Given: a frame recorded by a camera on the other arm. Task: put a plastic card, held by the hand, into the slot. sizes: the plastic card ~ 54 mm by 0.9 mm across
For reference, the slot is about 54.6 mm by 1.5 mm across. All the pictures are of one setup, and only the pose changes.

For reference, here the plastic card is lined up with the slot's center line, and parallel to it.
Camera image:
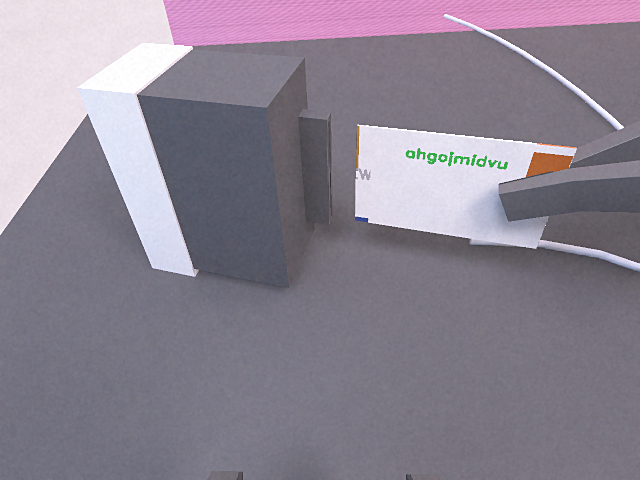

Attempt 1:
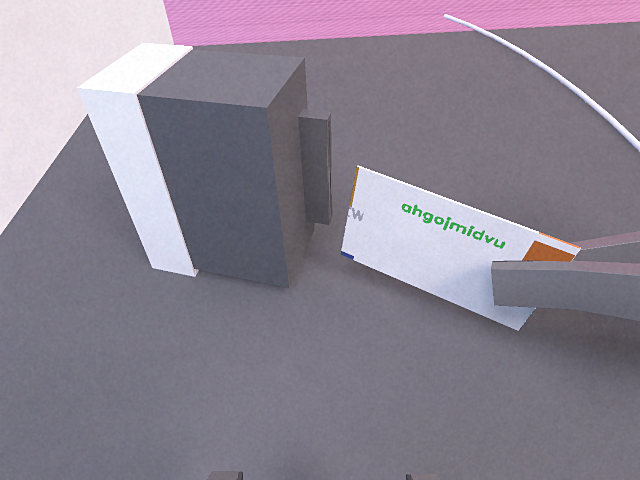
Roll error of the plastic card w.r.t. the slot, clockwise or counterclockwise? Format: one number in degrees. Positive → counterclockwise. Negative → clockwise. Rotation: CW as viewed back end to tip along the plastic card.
1

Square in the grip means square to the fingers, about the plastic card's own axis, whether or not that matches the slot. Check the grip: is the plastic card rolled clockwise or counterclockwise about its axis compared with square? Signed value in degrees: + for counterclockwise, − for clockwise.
20

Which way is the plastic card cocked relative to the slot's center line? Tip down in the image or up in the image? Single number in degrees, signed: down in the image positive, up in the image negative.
-13
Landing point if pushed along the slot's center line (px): [318, 209]

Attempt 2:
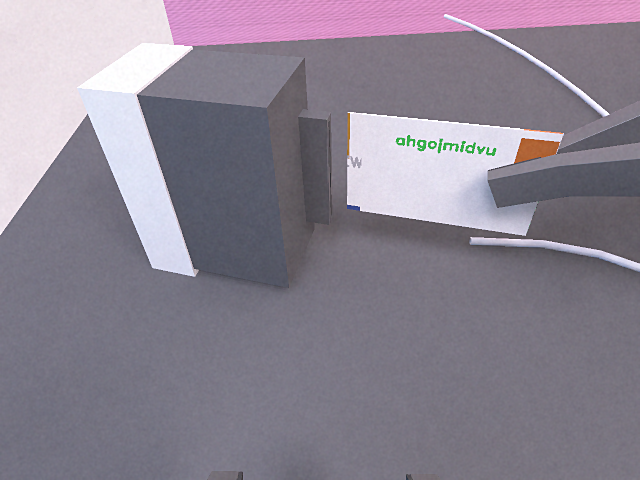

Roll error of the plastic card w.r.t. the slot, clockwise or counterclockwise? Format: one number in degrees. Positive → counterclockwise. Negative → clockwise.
0

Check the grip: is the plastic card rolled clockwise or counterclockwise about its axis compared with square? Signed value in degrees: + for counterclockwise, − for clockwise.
0

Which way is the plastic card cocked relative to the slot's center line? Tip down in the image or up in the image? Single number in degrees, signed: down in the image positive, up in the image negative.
0
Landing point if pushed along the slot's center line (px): [332, 162]

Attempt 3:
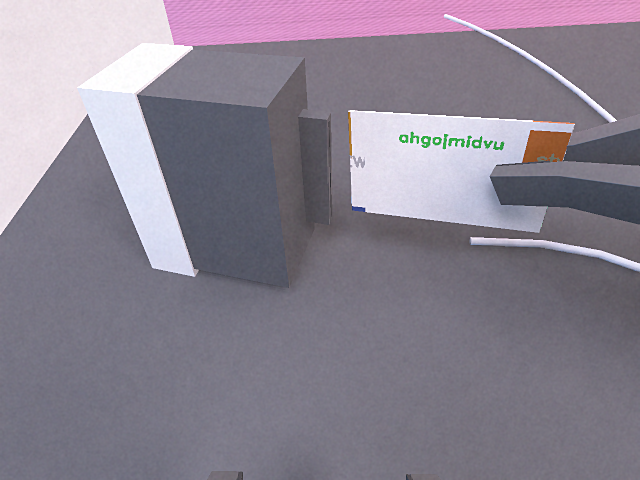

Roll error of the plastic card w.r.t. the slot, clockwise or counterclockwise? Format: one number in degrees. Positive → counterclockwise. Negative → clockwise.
0

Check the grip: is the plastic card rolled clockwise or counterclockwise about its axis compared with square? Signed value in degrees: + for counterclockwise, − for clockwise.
-10

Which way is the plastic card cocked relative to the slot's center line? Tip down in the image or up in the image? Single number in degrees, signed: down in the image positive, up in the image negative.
2
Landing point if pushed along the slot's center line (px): [329, 161]

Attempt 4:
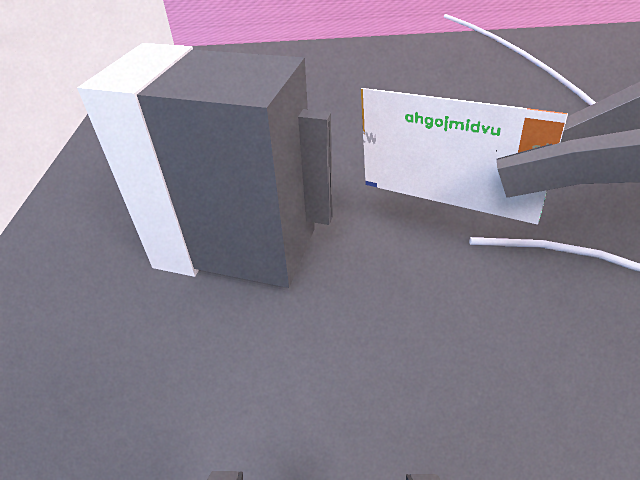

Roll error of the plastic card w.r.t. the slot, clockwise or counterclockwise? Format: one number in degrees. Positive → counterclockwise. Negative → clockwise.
0

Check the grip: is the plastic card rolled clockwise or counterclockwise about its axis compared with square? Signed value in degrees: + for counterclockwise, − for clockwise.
-1

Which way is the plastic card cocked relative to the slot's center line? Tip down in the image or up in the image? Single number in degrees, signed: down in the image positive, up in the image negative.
-4
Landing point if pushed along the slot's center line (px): [342, 137]

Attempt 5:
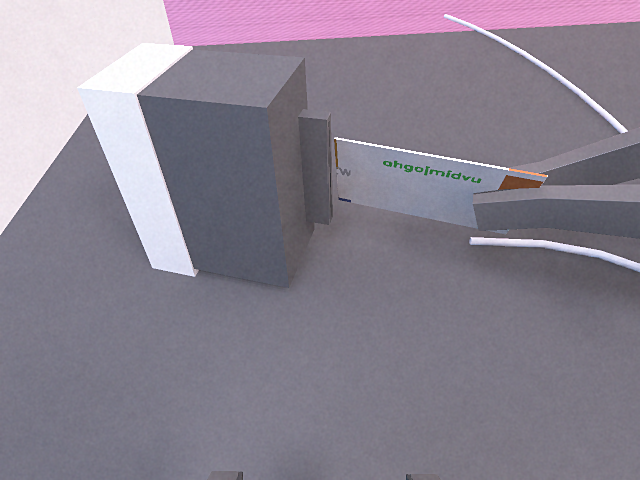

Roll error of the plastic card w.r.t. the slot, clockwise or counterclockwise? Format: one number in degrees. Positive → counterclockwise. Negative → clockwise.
22

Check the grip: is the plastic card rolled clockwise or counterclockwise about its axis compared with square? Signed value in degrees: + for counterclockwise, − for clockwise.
22

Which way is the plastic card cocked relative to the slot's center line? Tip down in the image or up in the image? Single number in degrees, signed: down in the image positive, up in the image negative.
-3
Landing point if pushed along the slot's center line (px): [331, 171]

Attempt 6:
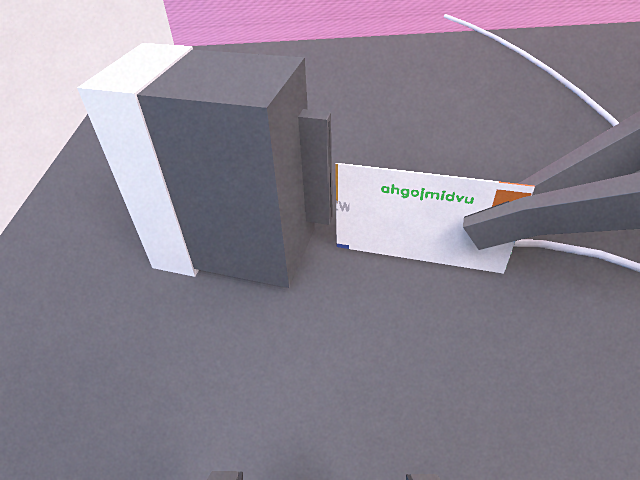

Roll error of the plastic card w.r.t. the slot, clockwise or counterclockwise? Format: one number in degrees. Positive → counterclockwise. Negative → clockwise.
0

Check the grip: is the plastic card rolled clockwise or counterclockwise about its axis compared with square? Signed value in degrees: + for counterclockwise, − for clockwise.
0

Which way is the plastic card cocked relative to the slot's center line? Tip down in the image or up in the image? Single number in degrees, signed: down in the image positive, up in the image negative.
1
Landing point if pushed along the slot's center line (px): [330, 207]

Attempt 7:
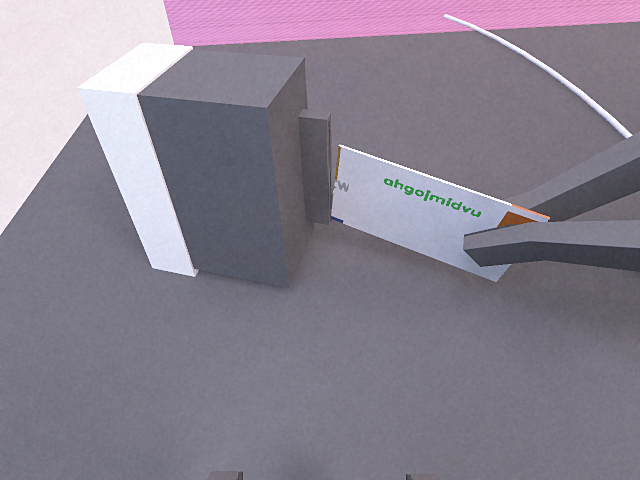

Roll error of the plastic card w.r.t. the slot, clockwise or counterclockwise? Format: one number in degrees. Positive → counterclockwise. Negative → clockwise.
13

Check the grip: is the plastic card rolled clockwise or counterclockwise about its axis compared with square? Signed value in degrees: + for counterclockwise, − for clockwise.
-2

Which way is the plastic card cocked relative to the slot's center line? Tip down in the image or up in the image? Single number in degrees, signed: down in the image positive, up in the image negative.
-12
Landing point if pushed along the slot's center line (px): [326, 184]
